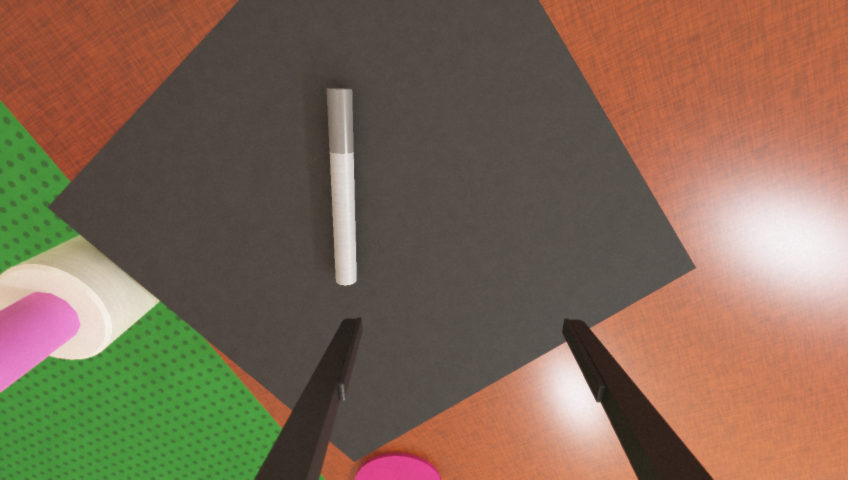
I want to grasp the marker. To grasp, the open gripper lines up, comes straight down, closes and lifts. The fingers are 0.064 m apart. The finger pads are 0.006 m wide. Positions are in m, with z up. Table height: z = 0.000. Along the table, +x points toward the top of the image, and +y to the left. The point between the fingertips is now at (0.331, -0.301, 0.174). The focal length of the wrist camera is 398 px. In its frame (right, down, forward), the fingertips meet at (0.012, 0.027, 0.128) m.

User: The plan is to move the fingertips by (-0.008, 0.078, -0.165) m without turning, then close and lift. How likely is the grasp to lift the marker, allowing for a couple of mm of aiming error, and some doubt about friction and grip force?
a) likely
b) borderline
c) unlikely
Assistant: b
